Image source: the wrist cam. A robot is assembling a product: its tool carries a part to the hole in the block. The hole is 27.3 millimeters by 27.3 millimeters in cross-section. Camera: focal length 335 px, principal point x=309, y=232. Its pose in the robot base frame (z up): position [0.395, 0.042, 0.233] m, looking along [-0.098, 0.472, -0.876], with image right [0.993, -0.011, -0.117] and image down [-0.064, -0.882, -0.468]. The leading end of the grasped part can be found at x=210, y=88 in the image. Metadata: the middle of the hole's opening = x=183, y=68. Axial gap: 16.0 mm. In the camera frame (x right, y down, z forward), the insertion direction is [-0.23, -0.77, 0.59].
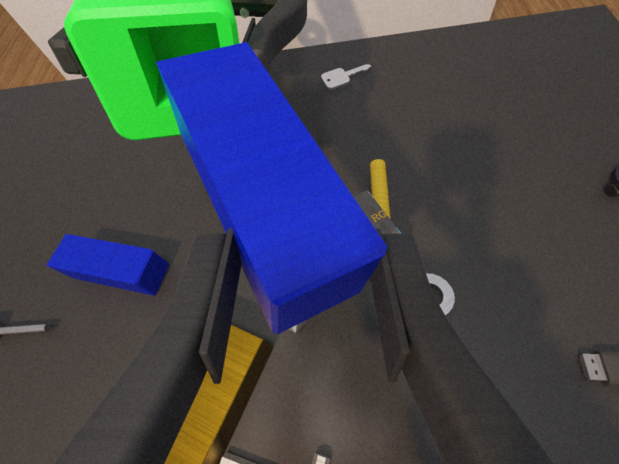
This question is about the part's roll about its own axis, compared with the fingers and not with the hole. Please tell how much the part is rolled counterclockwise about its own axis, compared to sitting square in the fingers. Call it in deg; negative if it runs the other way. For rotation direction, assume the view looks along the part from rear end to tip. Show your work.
Across its tip, its midline runs from x=172, y=98 to x=245, y=79
Square in the fingers, that would run from x=173, y=101 to x=245, y=77
So it's rolled about 5° clockwise
So: -5

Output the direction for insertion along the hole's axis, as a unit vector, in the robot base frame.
[-0.24, 0.96, -0.13]

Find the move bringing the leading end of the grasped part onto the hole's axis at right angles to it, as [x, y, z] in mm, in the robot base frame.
[-7.9, -1.8, 1.2]

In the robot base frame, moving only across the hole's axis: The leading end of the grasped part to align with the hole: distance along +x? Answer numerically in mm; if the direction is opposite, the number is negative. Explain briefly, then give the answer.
Move right ≈ -8.0 mm, along [0.92, 0.18, -0.34]
Move farther from the camera ≈ 1.6 mm, along [-0.30, -0.20, -0.93]
x: -8.0 × 0.92 + 1.6 × -0.3 = -7.8 mm
So: -7.8

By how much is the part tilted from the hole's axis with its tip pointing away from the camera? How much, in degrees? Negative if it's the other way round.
-7

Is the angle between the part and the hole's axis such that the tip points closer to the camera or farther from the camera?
closer

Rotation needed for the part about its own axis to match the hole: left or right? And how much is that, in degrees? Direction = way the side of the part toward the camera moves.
0°

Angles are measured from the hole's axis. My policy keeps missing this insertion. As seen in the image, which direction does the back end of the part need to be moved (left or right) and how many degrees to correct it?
Left, 16 degrees

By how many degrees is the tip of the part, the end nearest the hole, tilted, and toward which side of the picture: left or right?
16° to the left

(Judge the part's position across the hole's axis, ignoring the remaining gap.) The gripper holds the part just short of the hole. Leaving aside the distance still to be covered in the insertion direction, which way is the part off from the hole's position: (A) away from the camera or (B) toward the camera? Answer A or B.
B

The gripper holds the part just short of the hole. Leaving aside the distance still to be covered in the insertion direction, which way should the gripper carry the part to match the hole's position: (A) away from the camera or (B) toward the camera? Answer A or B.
A

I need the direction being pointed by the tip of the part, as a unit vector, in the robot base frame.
[-0.45, 0.89, 0.08]

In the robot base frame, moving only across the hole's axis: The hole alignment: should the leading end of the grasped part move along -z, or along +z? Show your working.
Move right ≈ -8.0 mm, along [0.92, 0.18, -0.34]
Move farther from the camera ≈ 1.6 mm, along [-0.30, -0.20, -0.93]
z: -8.0 × -0.34 + 1.6 × -0.93 = 1.2 mm
So: +z

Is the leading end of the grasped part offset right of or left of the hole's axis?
right
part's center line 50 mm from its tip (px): x=274, y=205
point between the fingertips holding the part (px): x=304, y=246
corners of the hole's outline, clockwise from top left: x=127, y=28, x=215, y=22, x=229, y=100, x=156, y=107
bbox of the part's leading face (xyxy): [160, 44, 248, 128]
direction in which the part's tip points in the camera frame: [-0.46, -0.79, 0.40]
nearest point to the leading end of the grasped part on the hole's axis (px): x=184, y=92
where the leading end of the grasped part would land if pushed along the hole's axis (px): x=207, y=65
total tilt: 17°
